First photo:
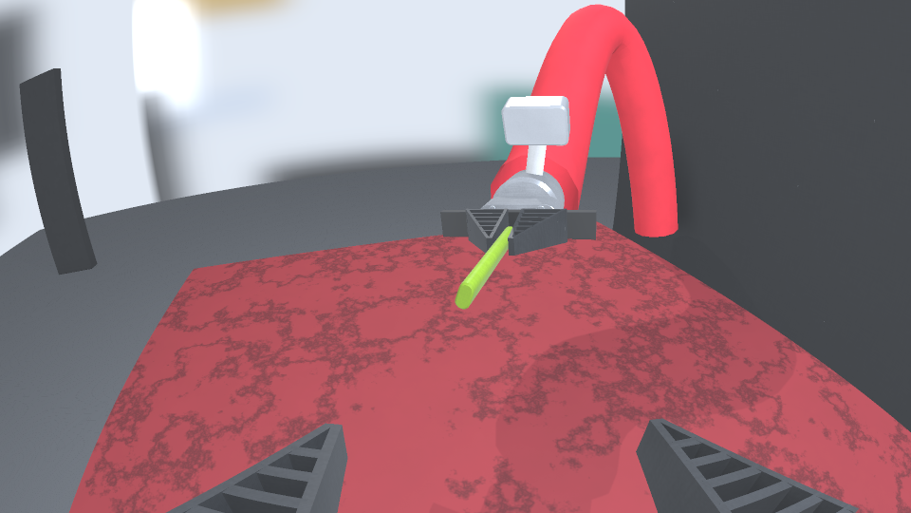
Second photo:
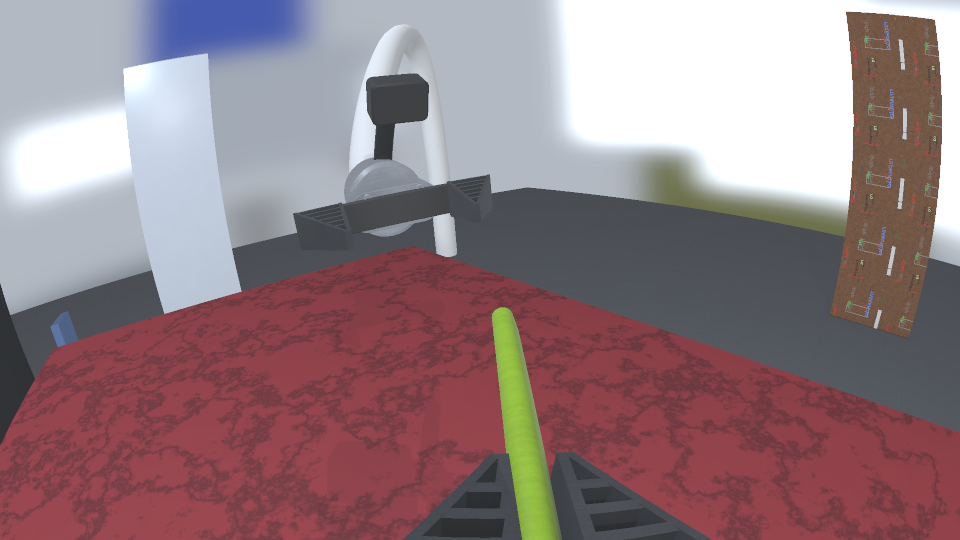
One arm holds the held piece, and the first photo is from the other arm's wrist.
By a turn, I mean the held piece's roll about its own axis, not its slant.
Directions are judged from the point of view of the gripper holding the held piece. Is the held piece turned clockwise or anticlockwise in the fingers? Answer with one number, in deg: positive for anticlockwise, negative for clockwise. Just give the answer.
22.2
